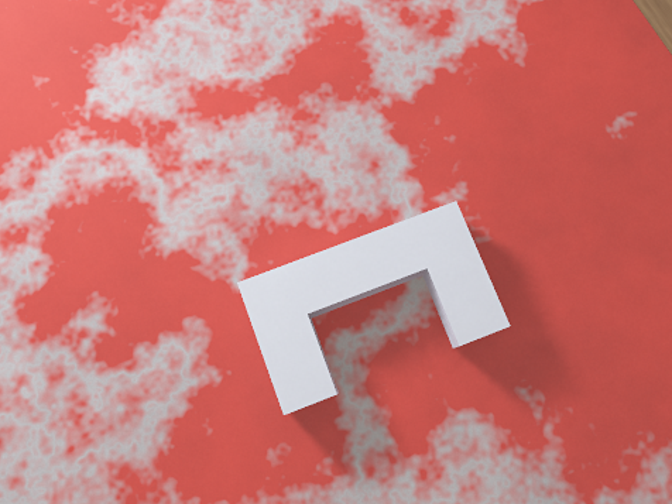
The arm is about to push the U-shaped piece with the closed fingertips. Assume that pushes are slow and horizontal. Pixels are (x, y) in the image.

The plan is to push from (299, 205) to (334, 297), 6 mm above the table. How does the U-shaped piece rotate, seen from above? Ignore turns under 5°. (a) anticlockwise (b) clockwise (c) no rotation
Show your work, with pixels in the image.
In the image, it goes mostly down.
The center of mass is at (368, 295).
The push's line passes left of the center of mass.
Pushing down, left of the center of mass, turns it counterclockwise.
Answer: a
